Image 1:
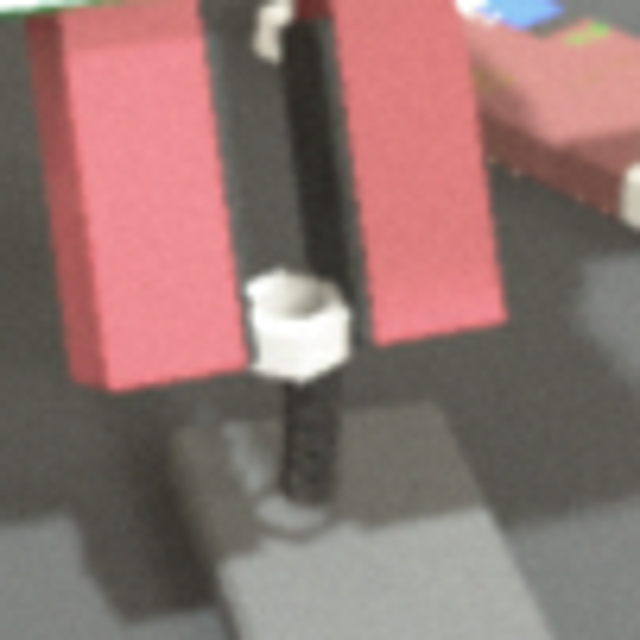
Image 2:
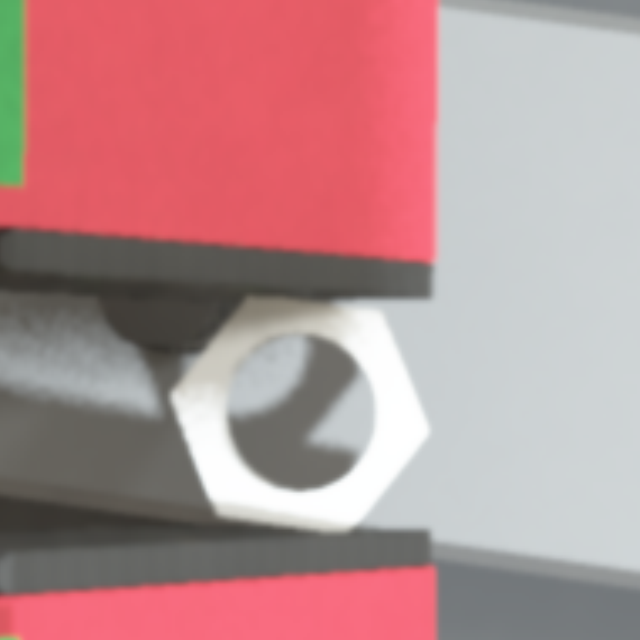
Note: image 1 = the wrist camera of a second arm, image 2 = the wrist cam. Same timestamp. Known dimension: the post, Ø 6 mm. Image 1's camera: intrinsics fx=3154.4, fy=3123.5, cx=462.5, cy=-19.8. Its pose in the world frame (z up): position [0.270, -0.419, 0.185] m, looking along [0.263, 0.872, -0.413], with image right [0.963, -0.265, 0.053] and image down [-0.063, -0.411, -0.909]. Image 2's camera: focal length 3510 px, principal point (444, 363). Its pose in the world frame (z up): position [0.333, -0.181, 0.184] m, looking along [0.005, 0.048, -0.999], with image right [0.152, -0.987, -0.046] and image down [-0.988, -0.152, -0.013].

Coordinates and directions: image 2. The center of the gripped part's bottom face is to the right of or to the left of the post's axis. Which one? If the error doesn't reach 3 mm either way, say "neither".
right

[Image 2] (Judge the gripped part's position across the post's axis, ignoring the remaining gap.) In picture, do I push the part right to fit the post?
No

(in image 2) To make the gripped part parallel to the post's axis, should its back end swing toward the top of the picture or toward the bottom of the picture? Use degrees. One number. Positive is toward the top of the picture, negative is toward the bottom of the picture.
0

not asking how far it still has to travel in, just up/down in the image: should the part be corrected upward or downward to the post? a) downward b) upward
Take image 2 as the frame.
b
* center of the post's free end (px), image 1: (314, 361)
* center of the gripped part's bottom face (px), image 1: (288, 349)
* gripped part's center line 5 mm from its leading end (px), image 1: (290, 304)
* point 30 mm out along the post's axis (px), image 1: (324, 91)
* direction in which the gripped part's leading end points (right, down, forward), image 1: [-0.07, 0.89, 0.45]
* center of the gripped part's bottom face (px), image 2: (304, 413)
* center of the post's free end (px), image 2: (157, 287)
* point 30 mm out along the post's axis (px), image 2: (56, 260)
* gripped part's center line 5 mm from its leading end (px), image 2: (298, 413)
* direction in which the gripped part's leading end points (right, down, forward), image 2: [0.01, 0.01, 1.00]
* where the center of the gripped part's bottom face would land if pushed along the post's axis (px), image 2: (317, 412)
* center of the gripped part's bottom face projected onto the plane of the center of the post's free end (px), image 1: (286, 410)

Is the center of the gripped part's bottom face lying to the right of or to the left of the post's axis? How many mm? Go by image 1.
2.5 mm left
